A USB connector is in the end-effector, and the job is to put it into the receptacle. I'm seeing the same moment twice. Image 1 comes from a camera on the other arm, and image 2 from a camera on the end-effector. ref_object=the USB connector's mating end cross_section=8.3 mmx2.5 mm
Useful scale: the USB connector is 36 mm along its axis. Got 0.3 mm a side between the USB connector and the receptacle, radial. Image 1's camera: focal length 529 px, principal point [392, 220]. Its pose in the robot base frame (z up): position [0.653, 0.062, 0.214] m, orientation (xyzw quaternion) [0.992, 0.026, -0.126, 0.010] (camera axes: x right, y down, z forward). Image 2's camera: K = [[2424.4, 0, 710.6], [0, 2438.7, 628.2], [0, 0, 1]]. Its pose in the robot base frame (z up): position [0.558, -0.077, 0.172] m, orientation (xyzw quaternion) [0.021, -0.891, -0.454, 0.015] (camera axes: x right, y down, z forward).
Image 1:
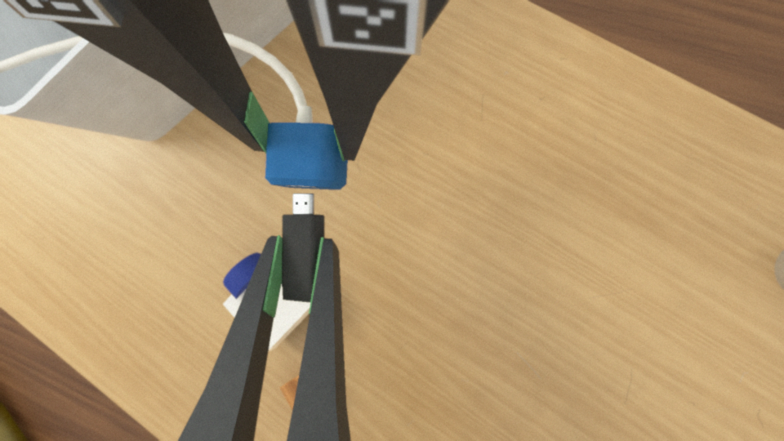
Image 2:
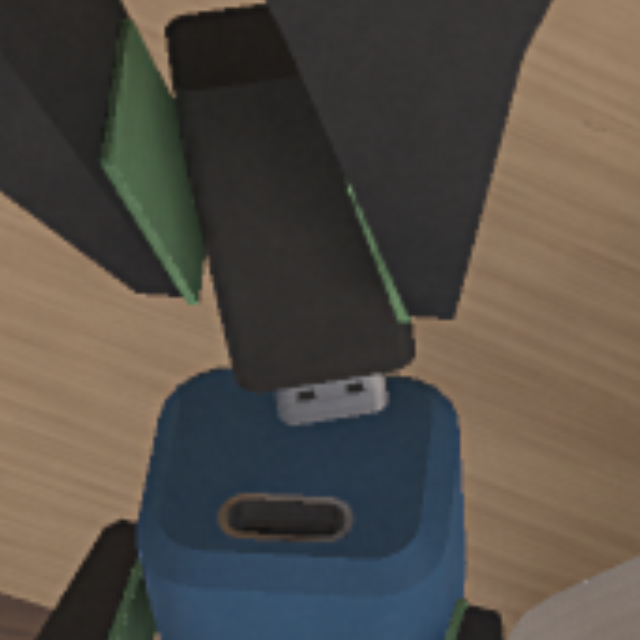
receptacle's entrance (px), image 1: [300, 186]
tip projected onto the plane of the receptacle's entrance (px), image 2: [335, 425]
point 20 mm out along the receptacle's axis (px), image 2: [258, 339]
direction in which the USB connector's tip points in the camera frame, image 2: [-0.01, 0.58, 0.81]
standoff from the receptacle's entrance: 2.0 mm
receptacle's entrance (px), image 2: [286, 518]
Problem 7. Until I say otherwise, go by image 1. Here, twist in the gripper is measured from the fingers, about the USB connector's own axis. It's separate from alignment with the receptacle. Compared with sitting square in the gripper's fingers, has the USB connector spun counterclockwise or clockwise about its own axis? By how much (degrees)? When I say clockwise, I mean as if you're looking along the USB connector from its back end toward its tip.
16.9 deg counterclockwise
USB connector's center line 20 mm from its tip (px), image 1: [303, 252]
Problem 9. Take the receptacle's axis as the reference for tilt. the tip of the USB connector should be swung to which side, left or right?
right
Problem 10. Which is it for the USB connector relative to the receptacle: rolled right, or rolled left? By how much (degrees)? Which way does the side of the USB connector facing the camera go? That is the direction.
13.9 deg left
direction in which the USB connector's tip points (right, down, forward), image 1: [0.01, -1.00, -0.01]
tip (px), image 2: [333, 408]
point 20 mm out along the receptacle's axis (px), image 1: [297, 248]
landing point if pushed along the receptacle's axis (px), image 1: [303, 187]
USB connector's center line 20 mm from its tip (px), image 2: [299, 219]
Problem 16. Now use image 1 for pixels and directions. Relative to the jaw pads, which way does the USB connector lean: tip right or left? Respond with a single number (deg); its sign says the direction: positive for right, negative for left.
-1.6
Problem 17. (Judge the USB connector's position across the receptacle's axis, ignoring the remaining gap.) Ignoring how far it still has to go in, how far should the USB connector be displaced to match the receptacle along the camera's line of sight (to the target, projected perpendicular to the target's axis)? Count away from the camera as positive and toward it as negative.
-9.5 mm
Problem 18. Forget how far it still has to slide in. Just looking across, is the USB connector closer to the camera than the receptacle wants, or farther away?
farther away
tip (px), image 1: [303, 193]
